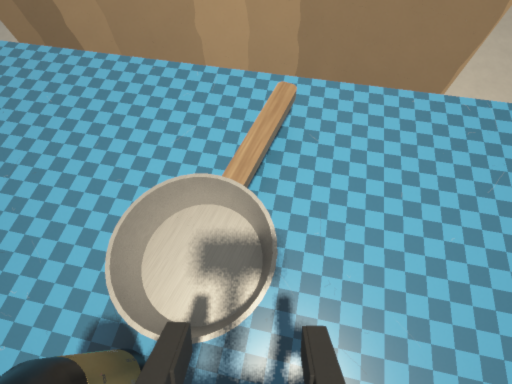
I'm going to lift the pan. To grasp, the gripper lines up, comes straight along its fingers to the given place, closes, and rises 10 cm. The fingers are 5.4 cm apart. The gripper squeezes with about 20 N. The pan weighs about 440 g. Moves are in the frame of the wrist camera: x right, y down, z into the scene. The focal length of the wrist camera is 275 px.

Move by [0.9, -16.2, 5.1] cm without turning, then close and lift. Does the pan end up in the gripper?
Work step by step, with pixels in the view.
Open fingertips: [222, 59] and [302, 59]
Their height above the table: 12.7 cm
Way in: clear.
Between the pads: nothing. They close 10.8 cm to the side of it.
Answer: No.

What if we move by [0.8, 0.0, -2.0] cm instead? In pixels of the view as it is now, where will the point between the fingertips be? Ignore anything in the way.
[262, 363]

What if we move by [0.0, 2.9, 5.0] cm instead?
[248, 341]

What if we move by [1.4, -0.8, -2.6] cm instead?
[278, 353]

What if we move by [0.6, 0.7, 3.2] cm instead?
[257, 322]
